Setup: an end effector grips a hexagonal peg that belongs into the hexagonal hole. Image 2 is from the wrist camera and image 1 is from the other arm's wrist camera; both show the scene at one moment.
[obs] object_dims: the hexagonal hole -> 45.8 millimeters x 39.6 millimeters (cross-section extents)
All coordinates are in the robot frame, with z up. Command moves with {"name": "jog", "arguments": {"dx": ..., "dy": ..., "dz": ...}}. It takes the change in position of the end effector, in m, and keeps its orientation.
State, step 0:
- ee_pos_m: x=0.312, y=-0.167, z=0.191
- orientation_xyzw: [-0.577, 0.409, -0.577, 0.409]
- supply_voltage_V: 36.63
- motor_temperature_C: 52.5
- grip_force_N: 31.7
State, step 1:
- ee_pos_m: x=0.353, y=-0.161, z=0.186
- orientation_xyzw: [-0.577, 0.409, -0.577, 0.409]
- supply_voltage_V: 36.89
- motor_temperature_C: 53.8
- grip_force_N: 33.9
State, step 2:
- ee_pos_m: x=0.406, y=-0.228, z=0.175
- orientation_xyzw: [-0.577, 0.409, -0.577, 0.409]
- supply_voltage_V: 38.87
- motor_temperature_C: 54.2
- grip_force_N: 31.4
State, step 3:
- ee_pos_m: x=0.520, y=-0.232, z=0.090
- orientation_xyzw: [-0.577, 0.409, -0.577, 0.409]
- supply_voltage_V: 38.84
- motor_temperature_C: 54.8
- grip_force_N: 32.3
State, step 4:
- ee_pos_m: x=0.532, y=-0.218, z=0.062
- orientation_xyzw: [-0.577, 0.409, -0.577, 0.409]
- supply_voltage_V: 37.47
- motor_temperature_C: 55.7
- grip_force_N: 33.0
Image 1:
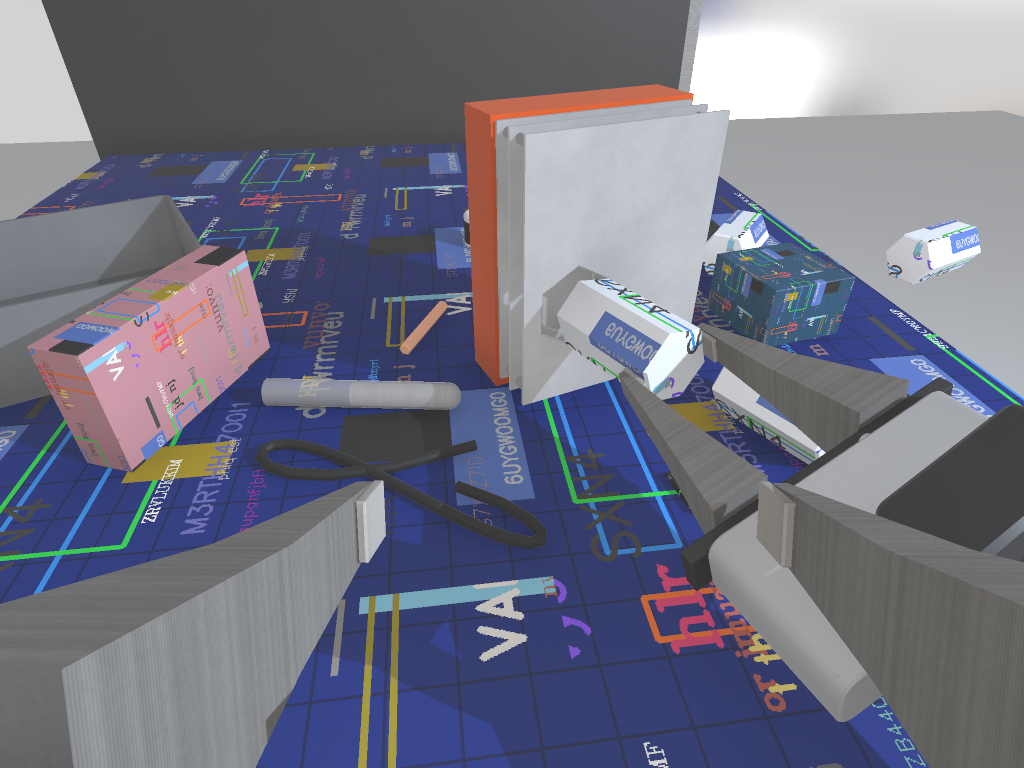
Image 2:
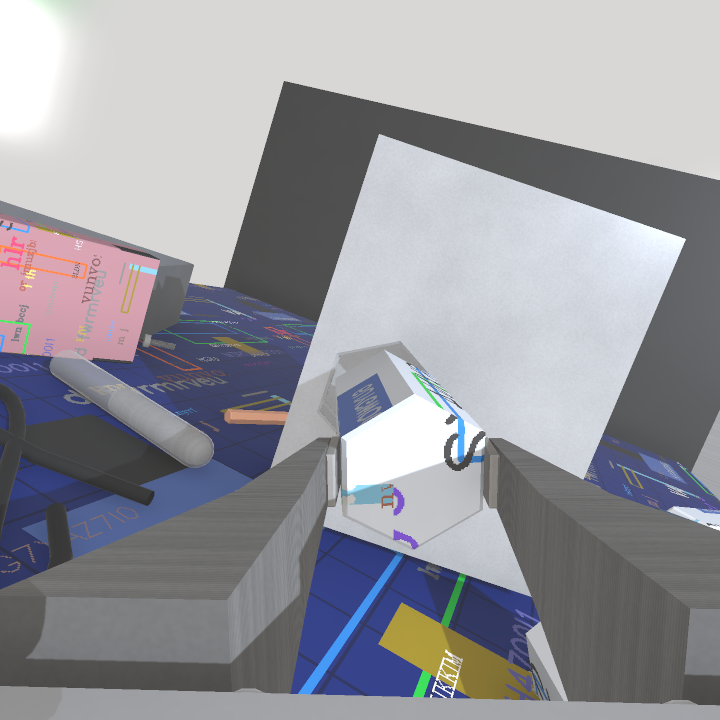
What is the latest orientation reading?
[-0.577, 0.409, -0.577, 0.409]

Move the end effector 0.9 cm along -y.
{"name": "jog", "arguments": {"dx": 0.000, "dy": -0.009, "dz": 0.000}}
